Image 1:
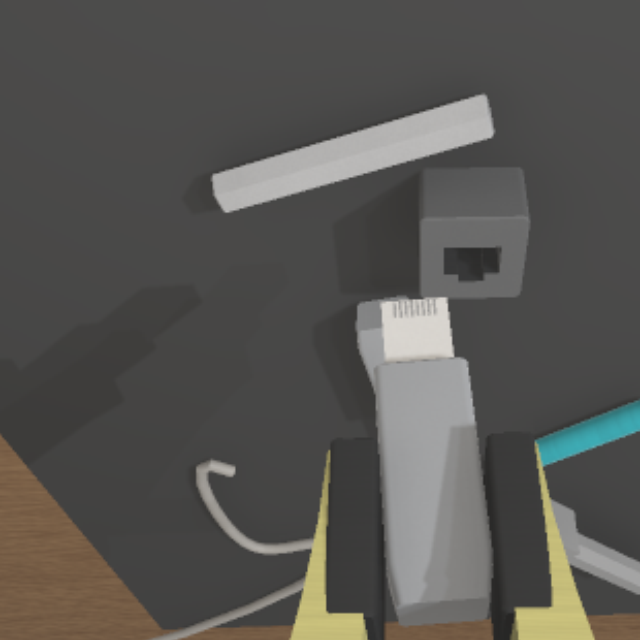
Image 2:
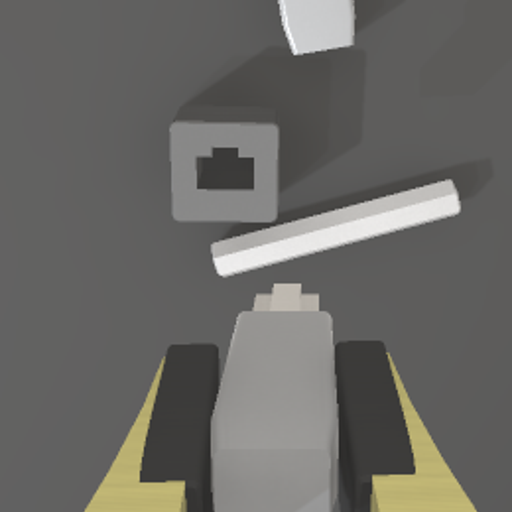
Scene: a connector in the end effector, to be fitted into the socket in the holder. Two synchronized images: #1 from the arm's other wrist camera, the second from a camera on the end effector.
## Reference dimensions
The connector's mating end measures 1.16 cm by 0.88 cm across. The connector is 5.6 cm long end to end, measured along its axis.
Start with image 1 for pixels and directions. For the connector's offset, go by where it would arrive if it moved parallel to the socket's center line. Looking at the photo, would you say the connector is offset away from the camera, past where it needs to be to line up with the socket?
No
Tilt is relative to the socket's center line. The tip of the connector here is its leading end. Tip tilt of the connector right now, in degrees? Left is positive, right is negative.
+3°
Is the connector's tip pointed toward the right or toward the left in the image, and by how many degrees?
Toward the left, 3°
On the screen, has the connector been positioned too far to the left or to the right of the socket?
It has been positioned too far to the left.
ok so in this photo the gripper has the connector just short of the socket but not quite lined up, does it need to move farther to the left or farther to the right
farther to the right
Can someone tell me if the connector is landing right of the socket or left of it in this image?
It's landing left of it.
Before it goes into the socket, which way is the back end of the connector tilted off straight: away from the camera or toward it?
The back end is tilted 6° away from the camera.
